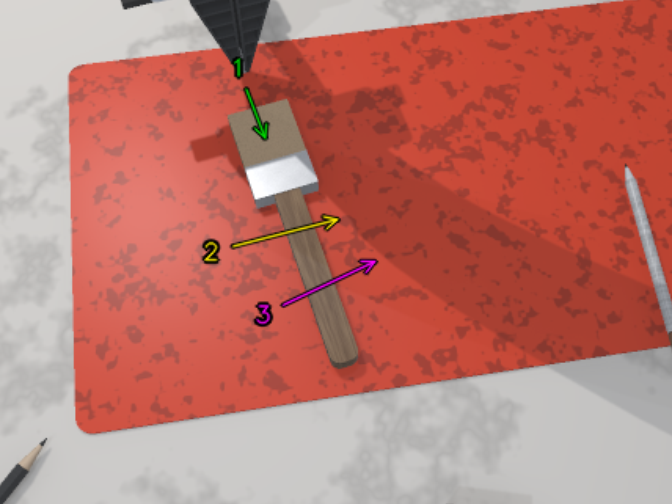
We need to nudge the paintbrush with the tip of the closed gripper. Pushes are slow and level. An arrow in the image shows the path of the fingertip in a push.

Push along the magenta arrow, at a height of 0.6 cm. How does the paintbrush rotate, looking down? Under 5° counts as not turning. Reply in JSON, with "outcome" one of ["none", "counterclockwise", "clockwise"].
{"outcome": "counterclockwise"}
